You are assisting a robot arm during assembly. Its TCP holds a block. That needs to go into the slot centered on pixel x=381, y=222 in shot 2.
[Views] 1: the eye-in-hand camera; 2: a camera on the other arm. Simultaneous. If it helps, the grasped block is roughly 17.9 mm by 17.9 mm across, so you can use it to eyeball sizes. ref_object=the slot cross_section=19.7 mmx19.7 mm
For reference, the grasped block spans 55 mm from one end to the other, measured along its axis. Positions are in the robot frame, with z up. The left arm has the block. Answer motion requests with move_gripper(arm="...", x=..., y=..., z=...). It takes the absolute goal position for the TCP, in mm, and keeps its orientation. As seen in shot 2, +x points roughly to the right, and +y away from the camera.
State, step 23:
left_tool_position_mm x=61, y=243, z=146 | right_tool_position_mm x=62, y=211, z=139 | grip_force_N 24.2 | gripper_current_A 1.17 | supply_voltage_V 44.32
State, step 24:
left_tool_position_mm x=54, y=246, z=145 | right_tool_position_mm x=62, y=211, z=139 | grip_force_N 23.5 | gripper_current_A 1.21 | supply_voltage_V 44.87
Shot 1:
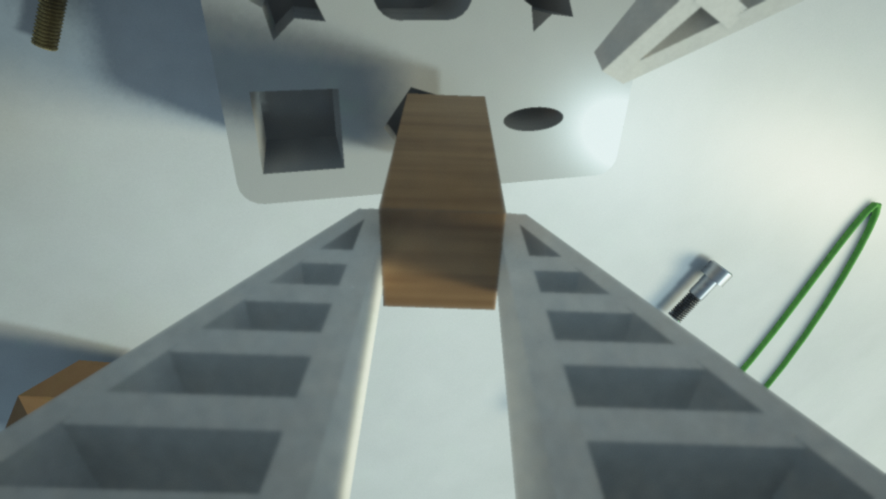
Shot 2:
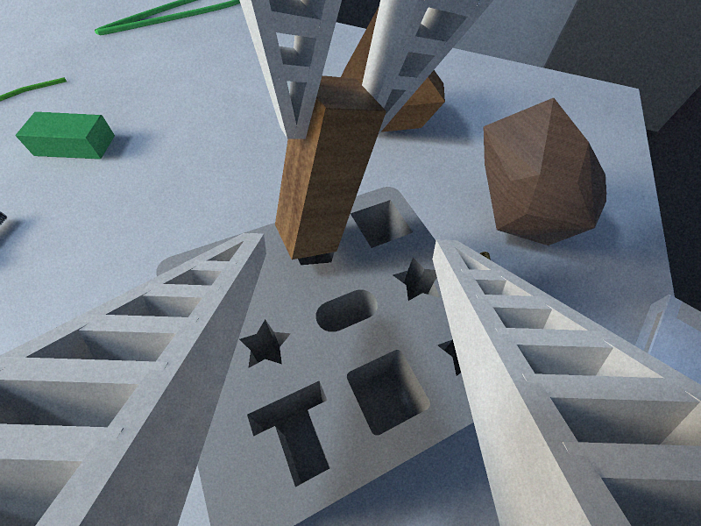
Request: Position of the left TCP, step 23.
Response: x=61, y=243, z=146
